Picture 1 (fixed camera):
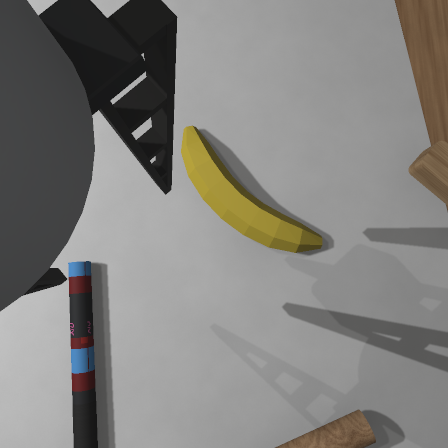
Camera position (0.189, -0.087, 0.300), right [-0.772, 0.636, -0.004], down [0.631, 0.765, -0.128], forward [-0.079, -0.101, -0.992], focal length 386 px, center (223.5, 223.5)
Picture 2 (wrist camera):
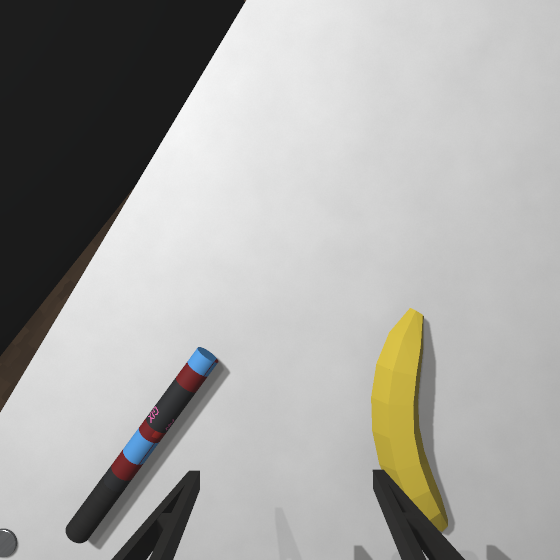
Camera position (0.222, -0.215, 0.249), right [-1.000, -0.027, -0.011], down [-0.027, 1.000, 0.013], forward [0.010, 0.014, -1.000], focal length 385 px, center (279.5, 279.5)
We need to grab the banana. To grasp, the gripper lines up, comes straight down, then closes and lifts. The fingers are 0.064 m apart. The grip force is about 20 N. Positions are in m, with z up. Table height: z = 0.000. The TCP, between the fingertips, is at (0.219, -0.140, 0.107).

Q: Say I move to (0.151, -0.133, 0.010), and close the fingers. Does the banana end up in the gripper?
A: Yes.
